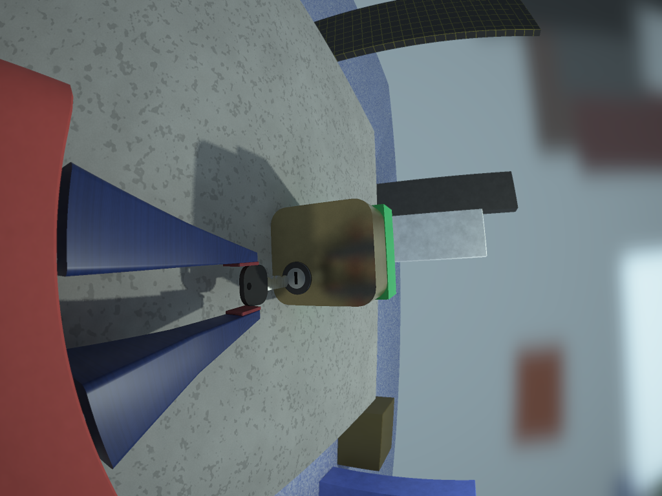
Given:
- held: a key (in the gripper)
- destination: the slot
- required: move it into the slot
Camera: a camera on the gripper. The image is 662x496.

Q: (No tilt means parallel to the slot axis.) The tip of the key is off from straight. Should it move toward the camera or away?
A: toward
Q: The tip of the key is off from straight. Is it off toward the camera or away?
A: away
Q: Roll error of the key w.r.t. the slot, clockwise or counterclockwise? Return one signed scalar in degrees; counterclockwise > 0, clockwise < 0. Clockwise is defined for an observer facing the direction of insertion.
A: -1.7
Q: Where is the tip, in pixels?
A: x=287, y=280
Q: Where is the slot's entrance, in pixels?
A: x=296, y=278
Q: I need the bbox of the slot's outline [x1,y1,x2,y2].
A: [294, 271, 297, 284]
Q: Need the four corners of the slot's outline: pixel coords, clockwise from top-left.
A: x=294, y=272, x=297, y=271, x=297, y=284, x=294, y=284
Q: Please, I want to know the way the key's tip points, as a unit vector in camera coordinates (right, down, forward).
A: [0.34, 0.04, 0.94]
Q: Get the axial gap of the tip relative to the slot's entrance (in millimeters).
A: 10 mm
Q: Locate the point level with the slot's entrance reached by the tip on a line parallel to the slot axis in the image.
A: x=295, y=278
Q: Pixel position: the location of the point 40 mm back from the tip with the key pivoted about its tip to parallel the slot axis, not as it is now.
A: x=248, y=285
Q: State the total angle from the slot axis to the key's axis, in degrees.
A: 1.8°
